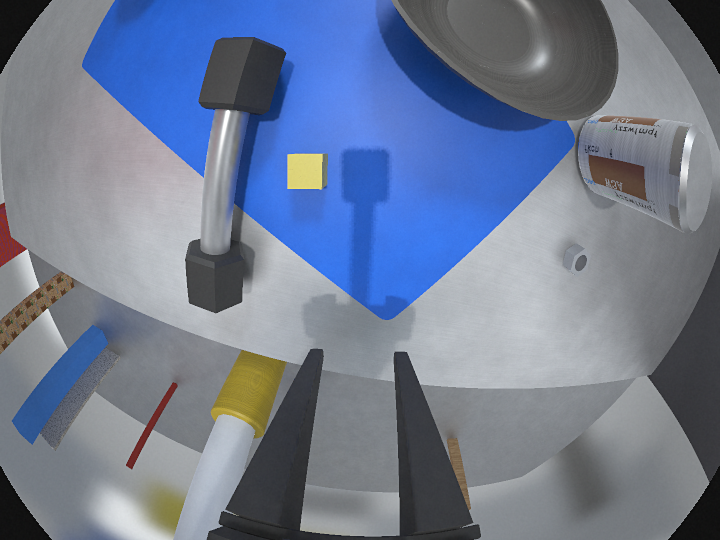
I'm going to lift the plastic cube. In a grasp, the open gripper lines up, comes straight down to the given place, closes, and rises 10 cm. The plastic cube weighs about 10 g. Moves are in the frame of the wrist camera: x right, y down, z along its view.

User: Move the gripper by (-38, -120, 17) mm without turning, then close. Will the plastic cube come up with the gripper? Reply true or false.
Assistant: true

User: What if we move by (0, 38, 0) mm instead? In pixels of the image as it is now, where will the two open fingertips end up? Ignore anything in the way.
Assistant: (326, 410) and (391, 413)

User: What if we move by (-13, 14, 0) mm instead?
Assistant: (302, 375) and (370, 379)

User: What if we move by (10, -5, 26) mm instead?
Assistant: (343, 334) and (403, 335)

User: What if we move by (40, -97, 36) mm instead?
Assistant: (388, 197) and (442, 200)

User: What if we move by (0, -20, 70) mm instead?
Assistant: (335, 301) and (383, 303)

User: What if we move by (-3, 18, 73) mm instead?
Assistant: (333, 345) and (379, 347)

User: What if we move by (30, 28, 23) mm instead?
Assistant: (375, 380) and (432, 379)

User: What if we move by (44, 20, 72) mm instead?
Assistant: (388, 348) and (433, 348)
